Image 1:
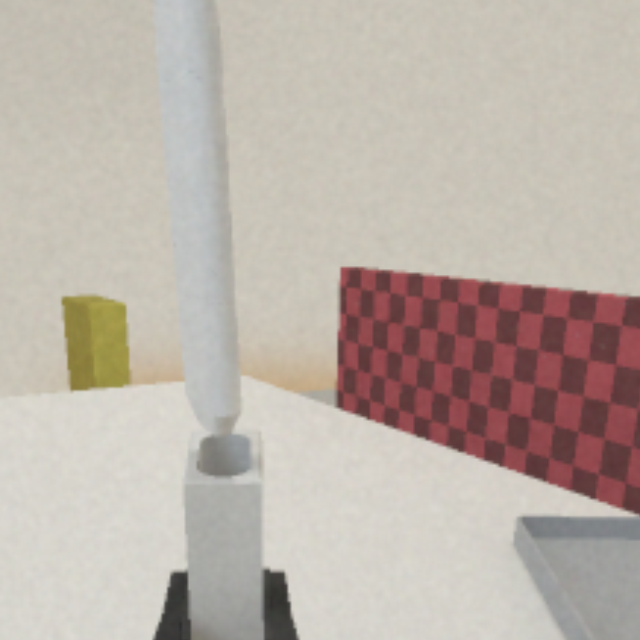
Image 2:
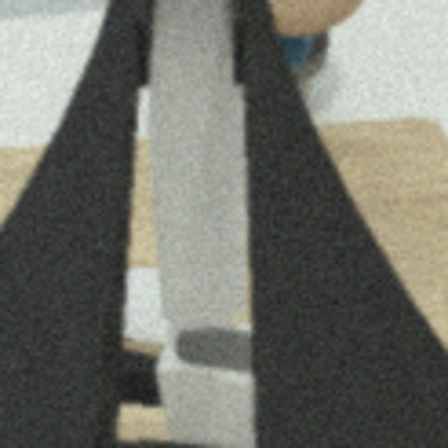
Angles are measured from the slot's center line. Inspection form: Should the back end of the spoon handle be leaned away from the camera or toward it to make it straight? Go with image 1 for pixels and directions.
The back end should be leaned 2° toward the camera.
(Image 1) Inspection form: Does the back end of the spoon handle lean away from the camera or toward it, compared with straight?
The back end leans 2° away from the camera.
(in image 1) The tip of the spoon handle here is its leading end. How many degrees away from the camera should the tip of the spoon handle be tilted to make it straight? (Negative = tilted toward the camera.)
2°
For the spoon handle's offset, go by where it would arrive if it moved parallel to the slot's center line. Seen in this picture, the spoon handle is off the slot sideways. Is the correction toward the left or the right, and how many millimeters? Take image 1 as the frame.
Toward the right, 1.5 mm
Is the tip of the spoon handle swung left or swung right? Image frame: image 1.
It's swung right.
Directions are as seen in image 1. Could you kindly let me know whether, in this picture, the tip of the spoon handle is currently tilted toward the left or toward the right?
The tip is tilted toward the right.
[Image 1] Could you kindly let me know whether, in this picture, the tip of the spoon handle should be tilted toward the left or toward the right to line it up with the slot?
The tip should be tilted toward the left.
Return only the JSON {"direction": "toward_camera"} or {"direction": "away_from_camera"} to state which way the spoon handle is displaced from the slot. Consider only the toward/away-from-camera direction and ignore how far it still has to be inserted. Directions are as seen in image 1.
{"direction": "toward_camera"}
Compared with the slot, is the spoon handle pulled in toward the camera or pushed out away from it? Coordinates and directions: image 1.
Pulled in
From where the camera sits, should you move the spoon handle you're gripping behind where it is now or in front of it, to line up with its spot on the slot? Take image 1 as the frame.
Behind
